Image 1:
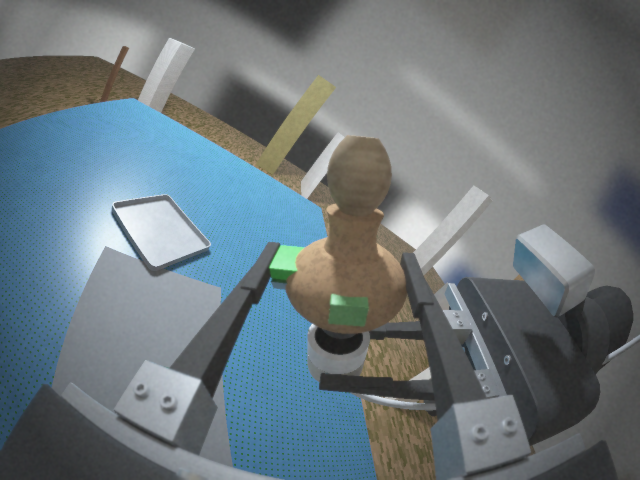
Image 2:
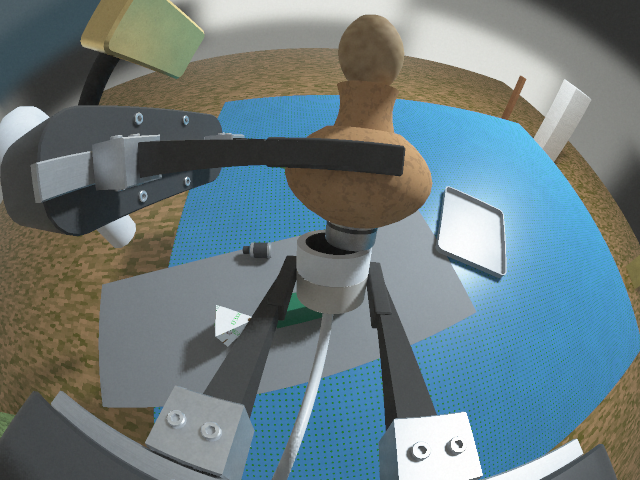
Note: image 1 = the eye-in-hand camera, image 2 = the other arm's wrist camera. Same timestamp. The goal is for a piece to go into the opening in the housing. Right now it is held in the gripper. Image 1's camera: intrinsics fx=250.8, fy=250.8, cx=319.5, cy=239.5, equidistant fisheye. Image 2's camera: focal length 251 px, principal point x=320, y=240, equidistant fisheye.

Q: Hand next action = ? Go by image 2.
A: Swing the piece's tail end 2° to the left, pivoting on its leading end. Shift the piece 5.9 mm to the left. Then push it straight in.
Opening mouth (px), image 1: x=338, y=335
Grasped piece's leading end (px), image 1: x=340, y=324
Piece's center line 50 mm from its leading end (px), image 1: x=353, y=229
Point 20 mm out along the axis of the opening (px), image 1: x=342, y=304
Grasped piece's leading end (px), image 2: x=349, y=240
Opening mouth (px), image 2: x=334, y=242
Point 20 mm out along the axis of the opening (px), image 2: x=338, y=192
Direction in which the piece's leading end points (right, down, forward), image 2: [-0.09, 0.91, 0.40]
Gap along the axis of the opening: 1.4 mm
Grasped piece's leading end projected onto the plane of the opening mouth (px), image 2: x=349, y=243
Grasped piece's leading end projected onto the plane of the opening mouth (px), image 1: x=340, y=326
